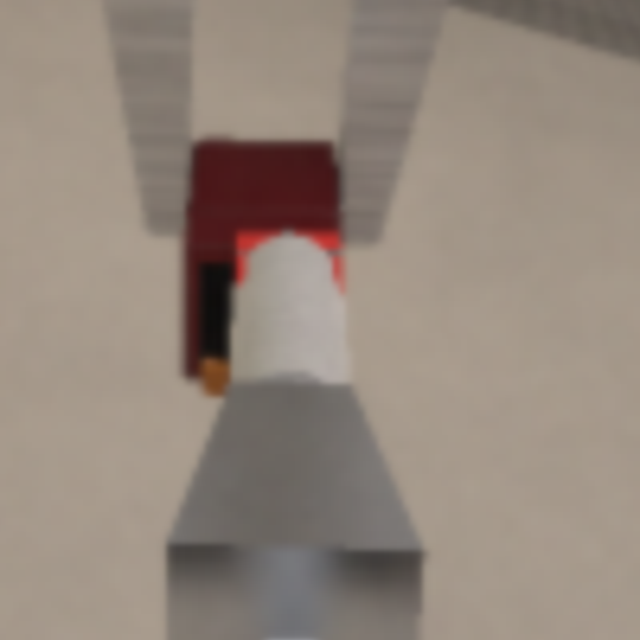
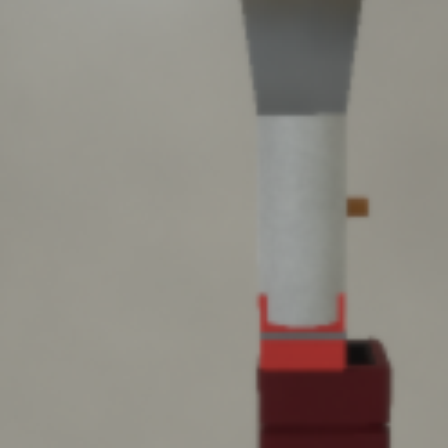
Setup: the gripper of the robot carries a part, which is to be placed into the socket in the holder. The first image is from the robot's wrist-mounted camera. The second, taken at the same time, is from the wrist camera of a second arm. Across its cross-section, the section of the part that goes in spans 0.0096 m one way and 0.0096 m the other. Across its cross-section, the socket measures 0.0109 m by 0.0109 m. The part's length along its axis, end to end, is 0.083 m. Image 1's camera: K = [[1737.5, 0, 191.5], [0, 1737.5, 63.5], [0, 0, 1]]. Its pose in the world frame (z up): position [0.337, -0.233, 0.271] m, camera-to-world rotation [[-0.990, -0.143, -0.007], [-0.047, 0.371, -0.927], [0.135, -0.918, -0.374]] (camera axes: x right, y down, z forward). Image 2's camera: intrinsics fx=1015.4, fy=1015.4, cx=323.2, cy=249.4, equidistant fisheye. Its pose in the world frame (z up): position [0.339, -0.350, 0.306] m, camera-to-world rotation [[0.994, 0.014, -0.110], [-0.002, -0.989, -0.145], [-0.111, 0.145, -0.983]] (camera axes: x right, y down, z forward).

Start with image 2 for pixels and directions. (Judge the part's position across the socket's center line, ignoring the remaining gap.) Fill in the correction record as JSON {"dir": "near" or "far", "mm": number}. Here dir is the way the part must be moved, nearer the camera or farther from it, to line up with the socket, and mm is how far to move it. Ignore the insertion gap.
{"dir": "far", "mm": 4.8}
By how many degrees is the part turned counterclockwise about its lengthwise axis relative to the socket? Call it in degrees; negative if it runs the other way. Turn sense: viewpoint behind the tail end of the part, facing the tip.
0
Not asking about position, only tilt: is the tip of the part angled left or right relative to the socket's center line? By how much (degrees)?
0 degrees
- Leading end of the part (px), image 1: (288, 275)
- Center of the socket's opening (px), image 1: (261, 317)
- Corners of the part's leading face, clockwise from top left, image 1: (240, 232), (337, 234), (334, 318), (239, 316)
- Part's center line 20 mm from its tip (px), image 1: (289, 391)
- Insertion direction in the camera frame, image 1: [0.05, -0.38, 0.92]
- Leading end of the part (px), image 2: (302, 360)
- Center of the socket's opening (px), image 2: (323, 352)
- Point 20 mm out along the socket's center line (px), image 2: (322, 187)
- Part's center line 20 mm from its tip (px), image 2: (301, 188)
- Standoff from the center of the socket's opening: 0.2 mm
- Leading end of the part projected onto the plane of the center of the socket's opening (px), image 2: (302, 362)
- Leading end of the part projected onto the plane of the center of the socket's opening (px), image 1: (288, 274)
